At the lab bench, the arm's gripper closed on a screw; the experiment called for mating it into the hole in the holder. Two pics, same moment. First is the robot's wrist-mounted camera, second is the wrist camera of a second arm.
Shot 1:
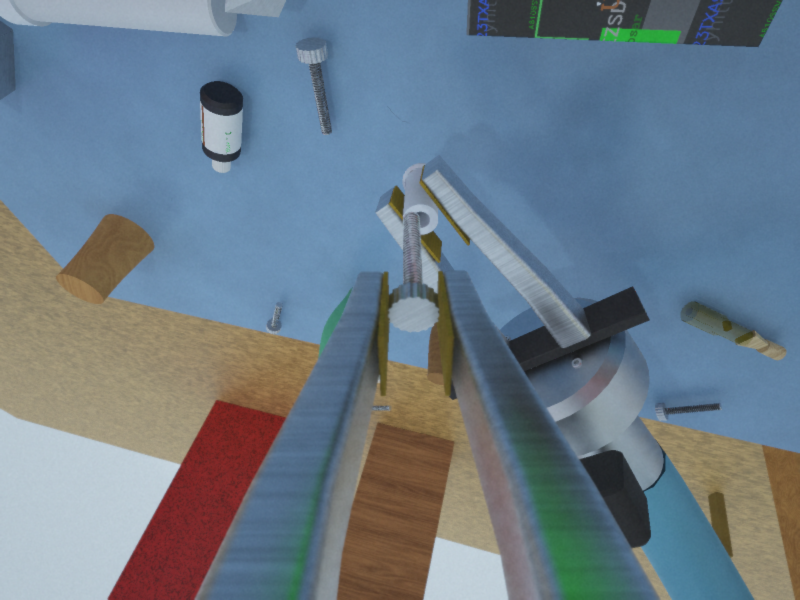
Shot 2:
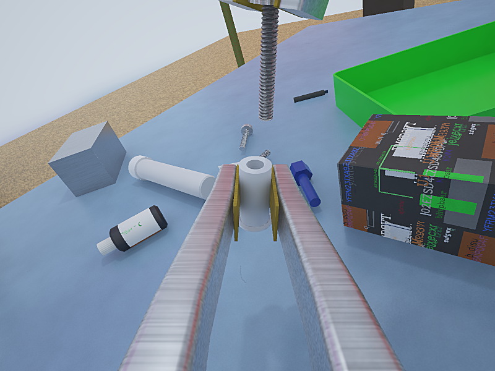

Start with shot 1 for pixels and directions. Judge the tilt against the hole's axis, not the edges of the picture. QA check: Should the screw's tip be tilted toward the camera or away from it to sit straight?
The tip should be tilted 3° away from the camera.
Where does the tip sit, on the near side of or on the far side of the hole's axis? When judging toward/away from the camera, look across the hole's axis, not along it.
near side
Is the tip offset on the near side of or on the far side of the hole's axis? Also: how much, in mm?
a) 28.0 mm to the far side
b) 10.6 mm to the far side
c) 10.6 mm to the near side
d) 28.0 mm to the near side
c
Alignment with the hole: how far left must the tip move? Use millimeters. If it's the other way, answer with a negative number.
-3.3
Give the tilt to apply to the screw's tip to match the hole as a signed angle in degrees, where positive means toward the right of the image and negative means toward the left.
+3°
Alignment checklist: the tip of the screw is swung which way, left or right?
left
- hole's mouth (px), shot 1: (420, 219)
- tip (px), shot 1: (411, 218)
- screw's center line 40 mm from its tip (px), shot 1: (413, 301)
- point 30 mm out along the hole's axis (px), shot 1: (419, 268)
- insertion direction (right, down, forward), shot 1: [0.04, -0.69, 0.73]
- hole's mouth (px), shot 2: (255, 164)
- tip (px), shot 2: (265, 118)
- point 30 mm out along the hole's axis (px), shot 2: (256, 90)
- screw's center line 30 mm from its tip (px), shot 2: (269, 36)
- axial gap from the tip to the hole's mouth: 15.6 mm
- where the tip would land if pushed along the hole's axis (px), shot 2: (264, 151)
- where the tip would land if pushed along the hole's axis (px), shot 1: (412, 195)
